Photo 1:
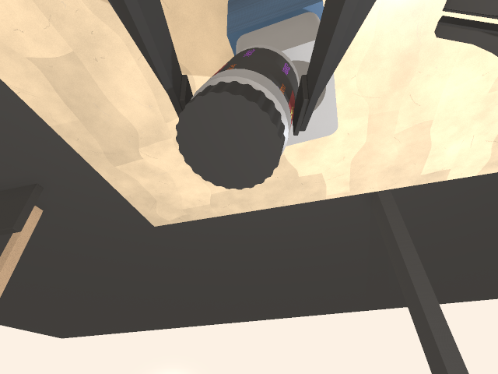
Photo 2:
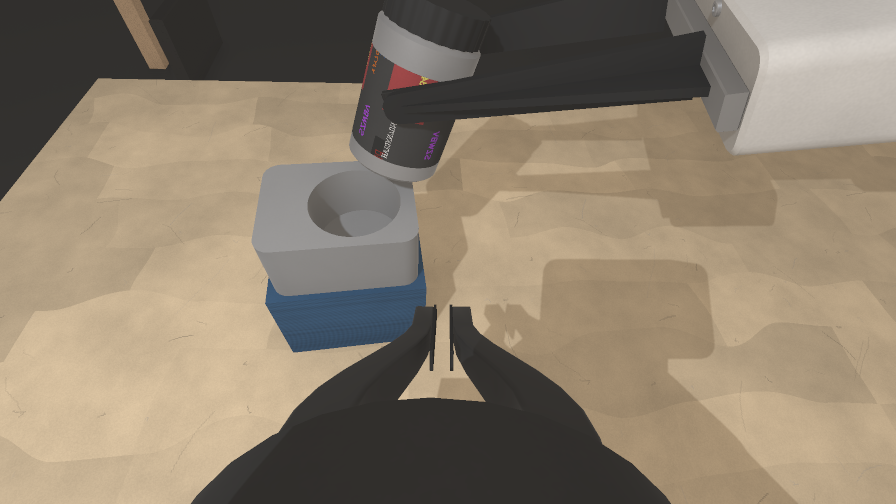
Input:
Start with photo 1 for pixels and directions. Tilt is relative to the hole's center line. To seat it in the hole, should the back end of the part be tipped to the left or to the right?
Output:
right
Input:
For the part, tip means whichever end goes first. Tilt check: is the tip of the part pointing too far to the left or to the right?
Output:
right
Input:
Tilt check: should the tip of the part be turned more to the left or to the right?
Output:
left
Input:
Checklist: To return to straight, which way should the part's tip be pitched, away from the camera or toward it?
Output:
The tip should be pitched 18° toward the camera.
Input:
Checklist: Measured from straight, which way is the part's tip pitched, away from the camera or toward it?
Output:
The tip is pitched 18° away from the camera.
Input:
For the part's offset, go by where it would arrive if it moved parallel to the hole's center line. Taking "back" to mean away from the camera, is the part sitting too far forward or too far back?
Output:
too far forward
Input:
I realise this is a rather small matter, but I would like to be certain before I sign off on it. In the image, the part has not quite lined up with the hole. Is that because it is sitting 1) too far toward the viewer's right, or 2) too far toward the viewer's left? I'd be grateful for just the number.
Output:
2
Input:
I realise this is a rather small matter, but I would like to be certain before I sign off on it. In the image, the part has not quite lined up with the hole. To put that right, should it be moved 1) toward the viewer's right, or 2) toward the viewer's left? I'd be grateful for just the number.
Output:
1
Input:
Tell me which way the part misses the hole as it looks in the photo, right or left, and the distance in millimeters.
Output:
Left, 17 millimeters
